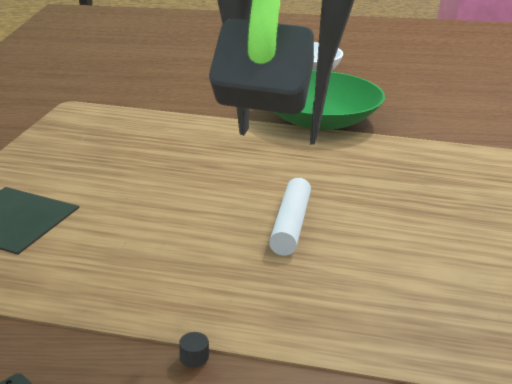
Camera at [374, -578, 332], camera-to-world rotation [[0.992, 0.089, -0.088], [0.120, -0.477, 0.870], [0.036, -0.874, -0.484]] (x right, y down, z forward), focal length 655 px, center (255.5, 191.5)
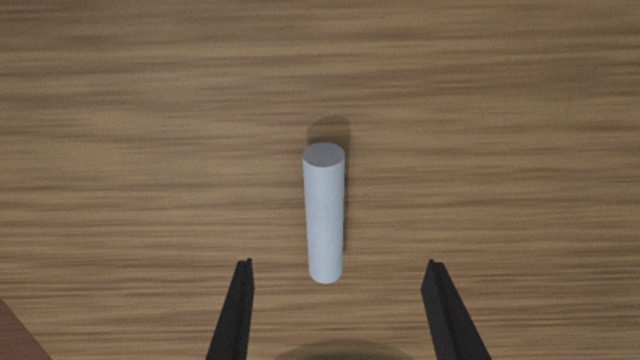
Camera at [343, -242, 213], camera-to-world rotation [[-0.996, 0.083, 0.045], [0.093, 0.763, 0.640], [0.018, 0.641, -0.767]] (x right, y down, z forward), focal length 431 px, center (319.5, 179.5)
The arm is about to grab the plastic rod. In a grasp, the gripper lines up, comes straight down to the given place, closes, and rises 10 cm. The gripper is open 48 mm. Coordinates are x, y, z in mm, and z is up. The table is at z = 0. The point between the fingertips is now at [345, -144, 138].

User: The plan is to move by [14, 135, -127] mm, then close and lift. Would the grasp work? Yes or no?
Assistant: Yes

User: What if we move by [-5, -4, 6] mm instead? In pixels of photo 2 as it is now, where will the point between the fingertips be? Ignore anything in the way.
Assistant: [359, 282]

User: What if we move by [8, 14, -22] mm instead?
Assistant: [316, 249]

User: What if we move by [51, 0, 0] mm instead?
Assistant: [162, 286]

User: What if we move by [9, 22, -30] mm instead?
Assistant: [314, 248]
